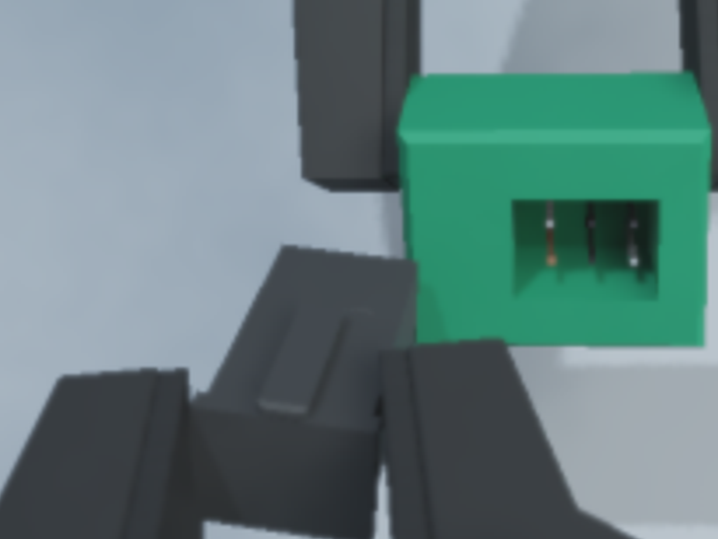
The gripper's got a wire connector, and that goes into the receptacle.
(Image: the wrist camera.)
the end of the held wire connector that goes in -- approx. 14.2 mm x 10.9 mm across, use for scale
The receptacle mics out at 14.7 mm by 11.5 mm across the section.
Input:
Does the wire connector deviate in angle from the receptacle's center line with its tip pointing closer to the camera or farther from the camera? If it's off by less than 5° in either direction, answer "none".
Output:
none
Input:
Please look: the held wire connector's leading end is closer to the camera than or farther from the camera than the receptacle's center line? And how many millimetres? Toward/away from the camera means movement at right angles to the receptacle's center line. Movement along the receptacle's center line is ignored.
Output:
7.7 mm farther
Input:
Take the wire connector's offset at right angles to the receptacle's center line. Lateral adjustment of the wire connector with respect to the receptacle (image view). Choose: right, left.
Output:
Right
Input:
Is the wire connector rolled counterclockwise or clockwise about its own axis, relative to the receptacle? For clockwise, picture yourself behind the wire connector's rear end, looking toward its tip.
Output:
clockwise
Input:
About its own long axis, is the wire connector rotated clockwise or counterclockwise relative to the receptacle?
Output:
clockwise
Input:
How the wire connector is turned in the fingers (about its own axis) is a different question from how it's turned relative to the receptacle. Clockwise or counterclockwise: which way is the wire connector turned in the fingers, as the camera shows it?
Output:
clockwise
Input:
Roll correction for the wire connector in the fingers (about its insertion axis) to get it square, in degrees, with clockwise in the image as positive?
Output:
-5°
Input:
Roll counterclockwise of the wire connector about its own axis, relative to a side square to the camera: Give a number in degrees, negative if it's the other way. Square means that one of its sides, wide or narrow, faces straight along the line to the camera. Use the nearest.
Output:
16
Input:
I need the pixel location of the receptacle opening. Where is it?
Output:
[585, 250]
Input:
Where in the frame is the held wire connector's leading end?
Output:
[349, 297]
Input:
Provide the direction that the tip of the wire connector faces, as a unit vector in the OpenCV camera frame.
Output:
[0.15, -0.29, 0.94]
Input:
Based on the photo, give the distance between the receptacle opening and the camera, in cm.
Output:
12.8 cm
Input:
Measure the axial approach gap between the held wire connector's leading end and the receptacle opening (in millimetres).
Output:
1.3
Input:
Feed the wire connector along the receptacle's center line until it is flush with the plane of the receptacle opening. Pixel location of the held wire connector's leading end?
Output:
[351, 290]
